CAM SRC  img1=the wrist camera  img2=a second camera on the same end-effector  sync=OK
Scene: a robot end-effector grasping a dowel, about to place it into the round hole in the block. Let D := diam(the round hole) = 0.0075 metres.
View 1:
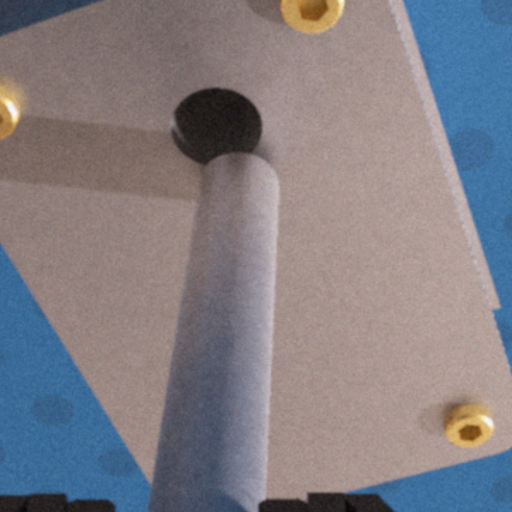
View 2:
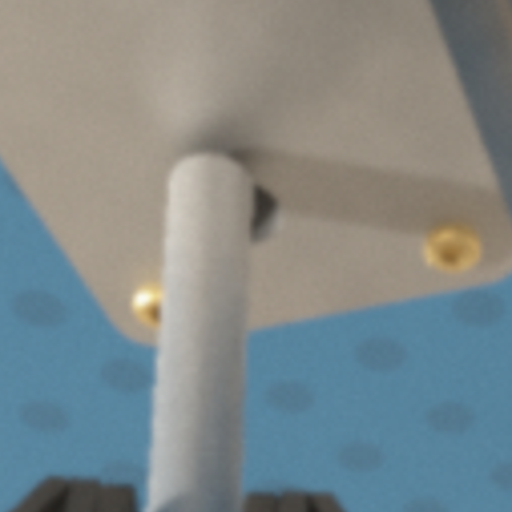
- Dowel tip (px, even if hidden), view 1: (239, 183)
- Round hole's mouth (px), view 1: (216, 127)
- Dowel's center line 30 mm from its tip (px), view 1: (210, 471)
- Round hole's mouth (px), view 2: (238, 212)
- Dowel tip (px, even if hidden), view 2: (211, 181)
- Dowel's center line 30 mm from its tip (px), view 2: (196, 477)
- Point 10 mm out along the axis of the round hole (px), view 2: (226, 301)
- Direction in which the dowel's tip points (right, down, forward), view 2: [-0.04, -0.86, 0.52]
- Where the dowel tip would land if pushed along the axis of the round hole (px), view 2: (212, 170)
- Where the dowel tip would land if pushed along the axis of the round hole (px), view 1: (239, 174)

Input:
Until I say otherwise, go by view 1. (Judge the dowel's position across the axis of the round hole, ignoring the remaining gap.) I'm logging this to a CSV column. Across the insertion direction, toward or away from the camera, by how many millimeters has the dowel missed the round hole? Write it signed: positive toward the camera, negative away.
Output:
-4.5

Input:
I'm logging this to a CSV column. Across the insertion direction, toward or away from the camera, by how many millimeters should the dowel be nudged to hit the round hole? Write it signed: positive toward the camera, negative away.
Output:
4.5

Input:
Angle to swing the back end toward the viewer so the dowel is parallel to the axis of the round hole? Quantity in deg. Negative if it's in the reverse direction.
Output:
0

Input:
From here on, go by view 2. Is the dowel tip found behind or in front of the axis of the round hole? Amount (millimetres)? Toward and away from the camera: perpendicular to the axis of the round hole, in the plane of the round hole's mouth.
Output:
In front, 4.2 mm

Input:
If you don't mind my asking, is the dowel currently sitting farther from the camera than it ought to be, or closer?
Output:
closer
